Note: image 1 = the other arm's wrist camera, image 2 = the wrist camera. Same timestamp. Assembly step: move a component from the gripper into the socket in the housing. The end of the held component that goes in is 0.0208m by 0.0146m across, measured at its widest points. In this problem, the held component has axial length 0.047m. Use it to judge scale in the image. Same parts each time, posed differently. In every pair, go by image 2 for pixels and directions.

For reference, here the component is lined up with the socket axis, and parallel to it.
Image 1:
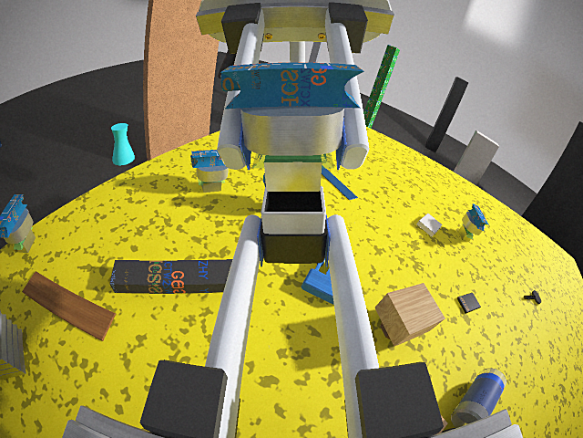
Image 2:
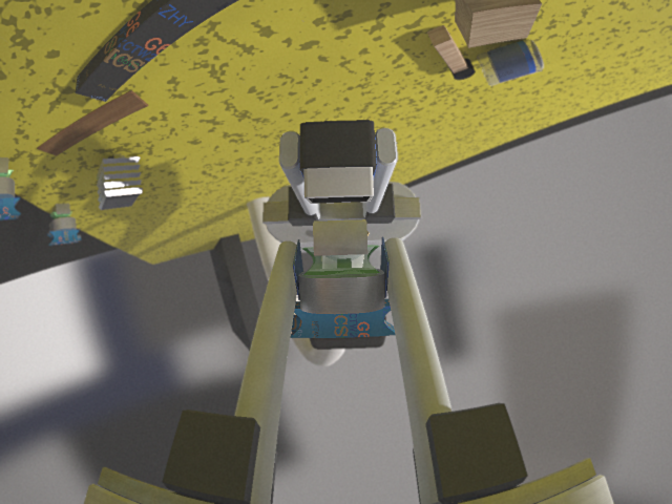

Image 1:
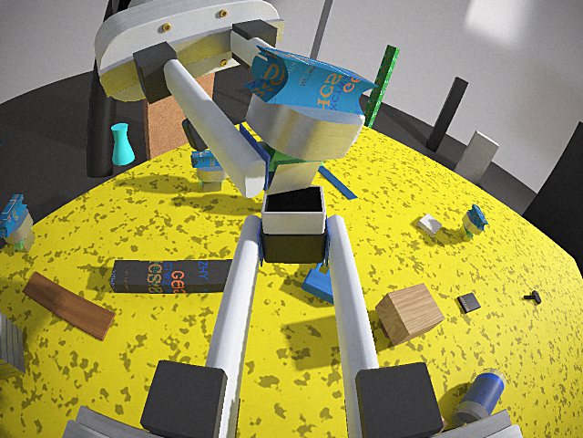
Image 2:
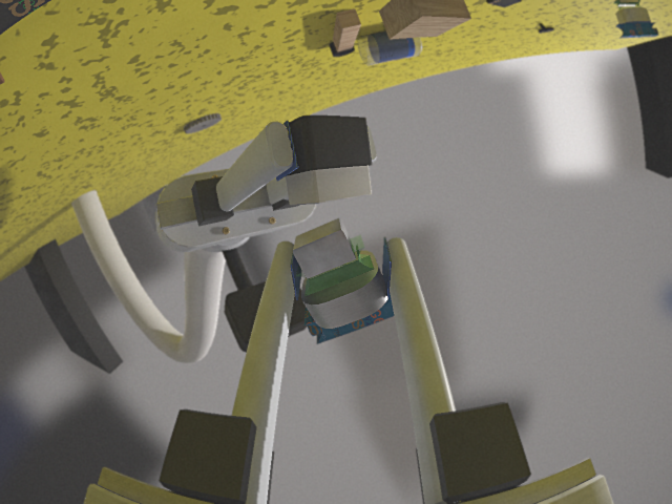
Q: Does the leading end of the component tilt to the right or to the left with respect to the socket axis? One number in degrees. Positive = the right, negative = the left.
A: -17

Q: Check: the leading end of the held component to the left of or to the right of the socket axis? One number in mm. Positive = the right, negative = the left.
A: -7

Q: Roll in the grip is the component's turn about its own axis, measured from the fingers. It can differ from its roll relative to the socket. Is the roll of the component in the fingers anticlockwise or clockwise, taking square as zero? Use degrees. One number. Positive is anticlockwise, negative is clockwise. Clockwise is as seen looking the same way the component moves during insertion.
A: -4

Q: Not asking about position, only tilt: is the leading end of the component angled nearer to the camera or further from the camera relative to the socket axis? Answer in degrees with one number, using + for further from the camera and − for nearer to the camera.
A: -11
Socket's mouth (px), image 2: [330, 199]
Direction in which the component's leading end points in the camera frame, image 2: [-0.39, -0.83, -0.40]

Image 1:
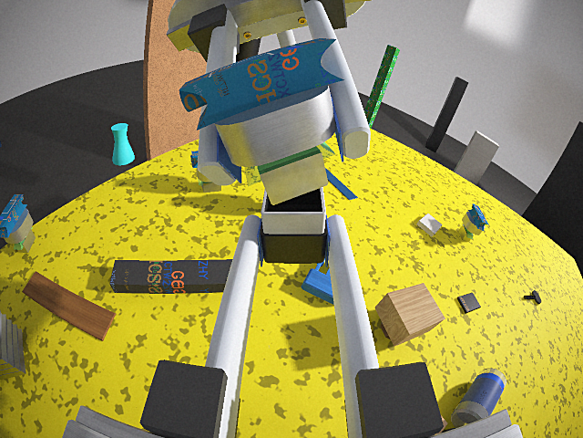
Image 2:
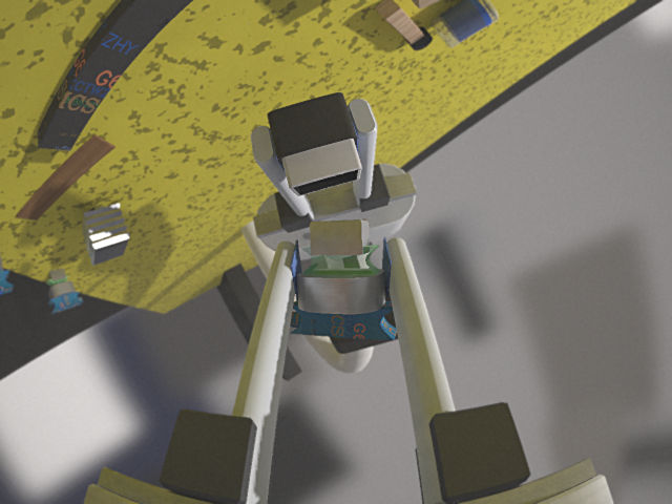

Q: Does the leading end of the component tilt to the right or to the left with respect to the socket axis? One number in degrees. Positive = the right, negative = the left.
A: 14

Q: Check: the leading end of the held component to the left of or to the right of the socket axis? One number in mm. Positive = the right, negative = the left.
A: 1

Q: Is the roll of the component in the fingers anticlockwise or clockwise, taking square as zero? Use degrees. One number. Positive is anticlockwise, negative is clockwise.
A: 15

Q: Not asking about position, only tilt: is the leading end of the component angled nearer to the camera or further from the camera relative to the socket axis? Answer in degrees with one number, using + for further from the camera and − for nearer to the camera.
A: -1
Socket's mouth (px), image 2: [327, 183]
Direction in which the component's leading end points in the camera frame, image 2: [-0.03, -1.00, -0.04]

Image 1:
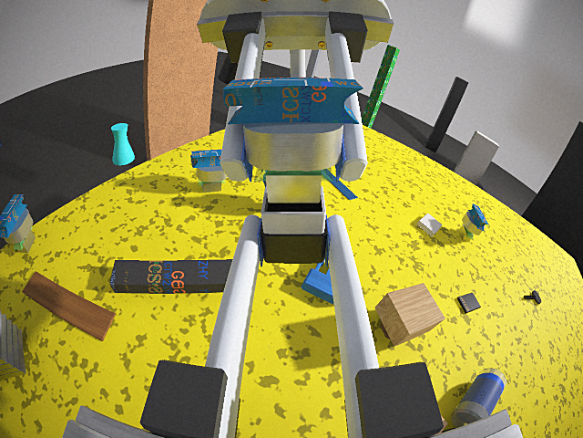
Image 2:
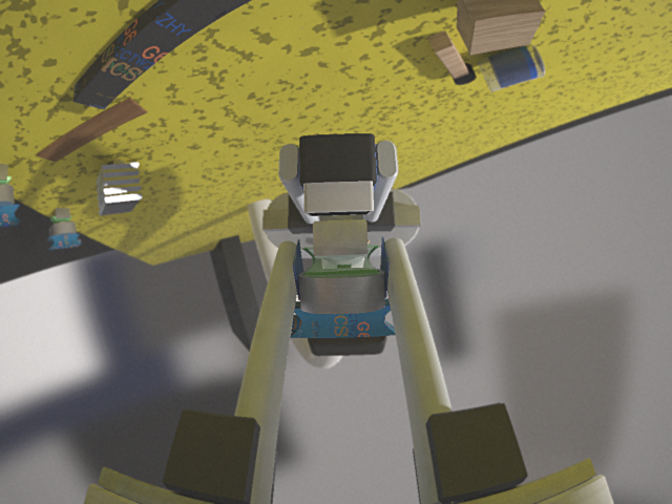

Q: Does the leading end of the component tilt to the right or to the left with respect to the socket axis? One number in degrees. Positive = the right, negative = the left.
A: 0

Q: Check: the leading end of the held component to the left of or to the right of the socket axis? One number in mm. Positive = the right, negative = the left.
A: 0

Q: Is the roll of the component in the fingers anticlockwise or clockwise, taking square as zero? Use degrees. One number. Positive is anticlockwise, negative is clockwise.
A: 0

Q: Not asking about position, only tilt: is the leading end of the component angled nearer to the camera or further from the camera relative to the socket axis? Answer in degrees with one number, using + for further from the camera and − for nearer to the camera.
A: 0
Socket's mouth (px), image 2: [339, 213]
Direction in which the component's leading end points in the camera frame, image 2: [-0.03, -1.00, -0.04]

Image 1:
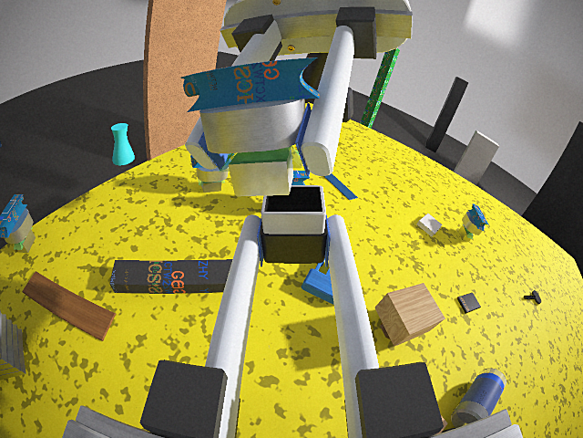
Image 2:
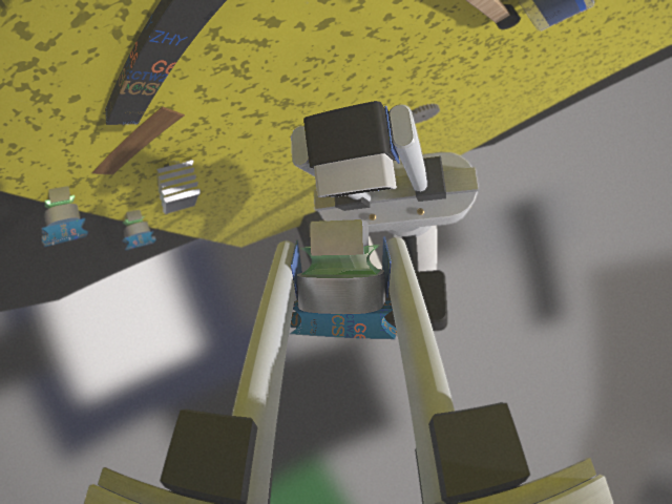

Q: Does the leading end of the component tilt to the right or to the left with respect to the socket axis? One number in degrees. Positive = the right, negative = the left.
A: 6

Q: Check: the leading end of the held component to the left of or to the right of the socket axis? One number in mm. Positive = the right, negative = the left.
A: -9

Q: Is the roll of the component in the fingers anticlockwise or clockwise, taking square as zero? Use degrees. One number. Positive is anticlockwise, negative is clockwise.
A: 13

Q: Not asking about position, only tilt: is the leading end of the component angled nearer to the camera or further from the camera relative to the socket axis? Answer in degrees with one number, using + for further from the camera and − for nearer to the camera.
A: 5
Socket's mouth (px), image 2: [358, 192]
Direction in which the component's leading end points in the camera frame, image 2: [-0.03, -1.00, -0.04]
